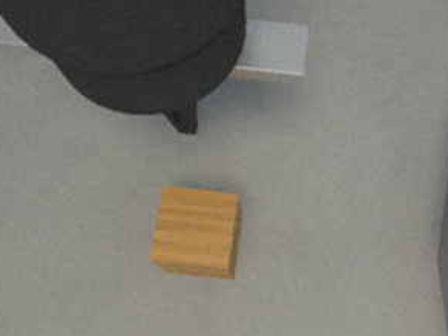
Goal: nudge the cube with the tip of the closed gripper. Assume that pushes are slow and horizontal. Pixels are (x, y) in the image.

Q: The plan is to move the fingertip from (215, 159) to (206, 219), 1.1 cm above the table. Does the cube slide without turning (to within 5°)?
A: Yes.
